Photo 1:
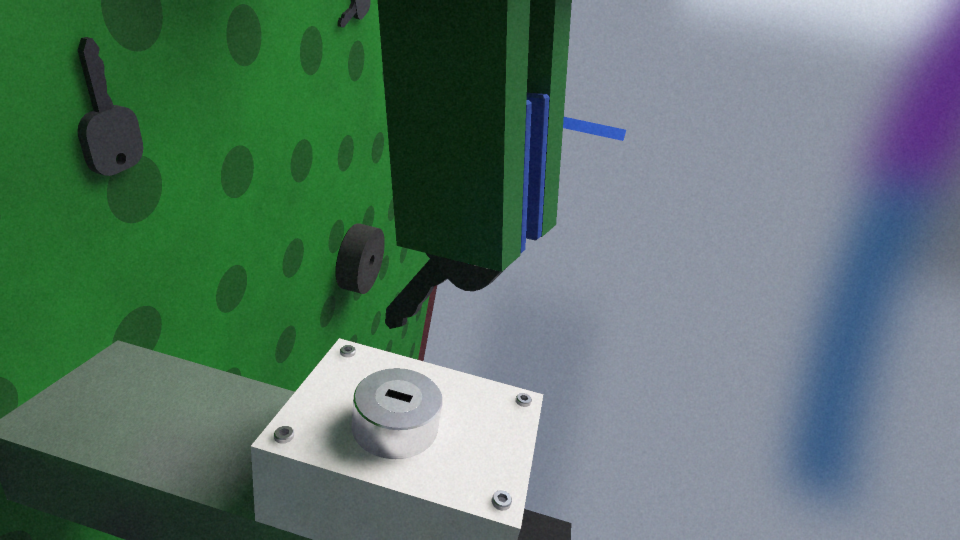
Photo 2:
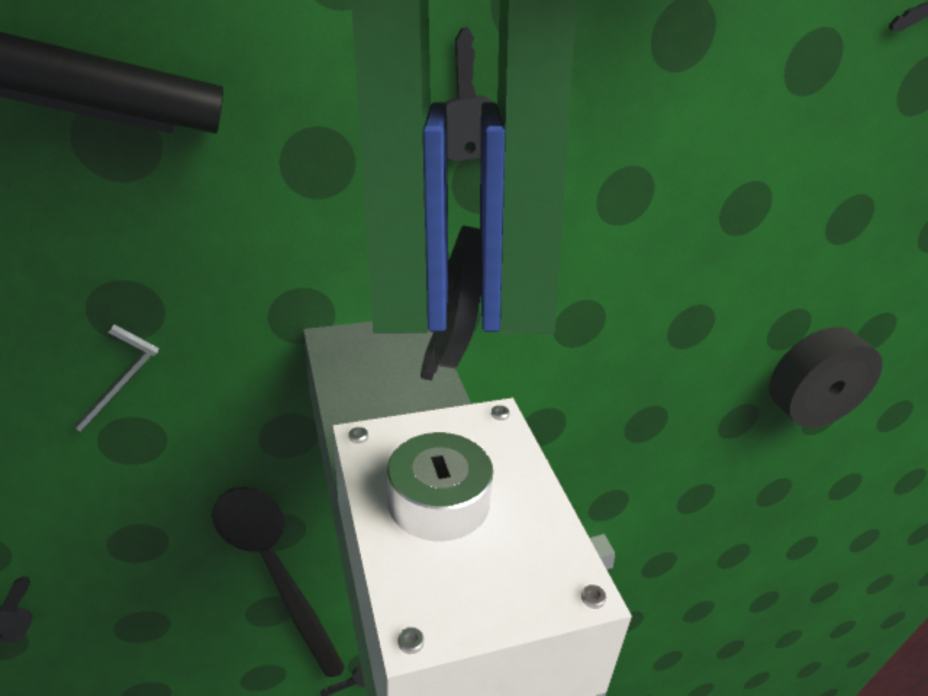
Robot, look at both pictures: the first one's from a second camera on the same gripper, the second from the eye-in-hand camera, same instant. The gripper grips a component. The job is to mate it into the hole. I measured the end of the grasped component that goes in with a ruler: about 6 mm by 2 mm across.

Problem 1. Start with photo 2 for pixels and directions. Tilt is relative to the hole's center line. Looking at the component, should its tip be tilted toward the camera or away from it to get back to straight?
toward
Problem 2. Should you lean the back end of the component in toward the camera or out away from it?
away
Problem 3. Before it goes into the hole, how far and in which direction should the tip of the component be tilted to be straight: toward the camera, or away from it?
28° toward the camera
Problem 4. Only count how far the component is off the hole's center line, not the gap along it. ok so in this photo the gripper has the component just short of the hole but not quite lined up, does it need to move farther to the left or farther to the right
farther to the right
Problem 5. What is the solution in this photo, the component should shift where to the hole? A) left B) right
B
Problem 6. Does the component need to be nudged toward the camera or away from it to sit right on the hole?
Toward it
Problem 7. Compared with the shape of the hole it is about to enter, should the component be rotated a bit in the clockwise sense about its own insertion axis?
No
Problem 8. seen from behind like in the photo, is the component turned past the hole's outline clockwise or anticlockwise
clockwise
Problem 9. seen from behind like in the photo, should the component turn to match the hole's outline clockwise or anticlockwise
anticlockwise
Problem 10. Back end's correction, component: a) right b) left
b
